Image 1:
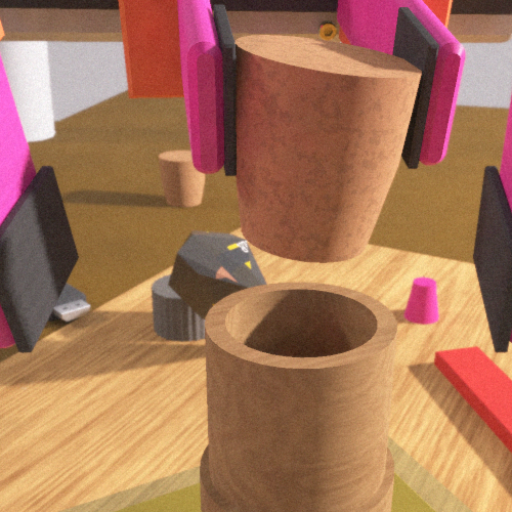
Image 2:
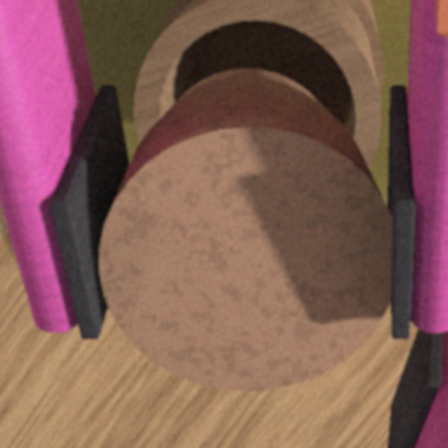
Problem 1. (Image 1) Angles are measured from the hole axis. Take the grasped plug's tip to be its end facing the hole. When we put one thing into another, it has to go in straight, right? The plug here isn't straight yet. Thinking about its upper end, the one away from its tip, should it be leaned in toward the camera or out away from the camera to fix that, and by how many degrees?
Out away from the camera, 3 degrees.

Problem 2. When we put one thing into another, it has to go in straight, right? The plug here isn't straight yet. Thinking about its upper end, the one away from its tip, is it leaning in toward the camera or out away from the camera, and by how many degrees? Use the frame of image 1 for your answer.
In toward the camera, 3 degrees.

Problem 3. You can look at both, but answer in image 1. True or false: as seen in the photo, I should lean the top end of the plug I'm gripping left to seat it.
True

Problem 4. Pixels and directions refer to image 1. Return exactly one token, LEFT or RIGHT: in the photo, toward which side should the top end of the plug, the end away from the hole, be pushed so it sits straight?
LEFT
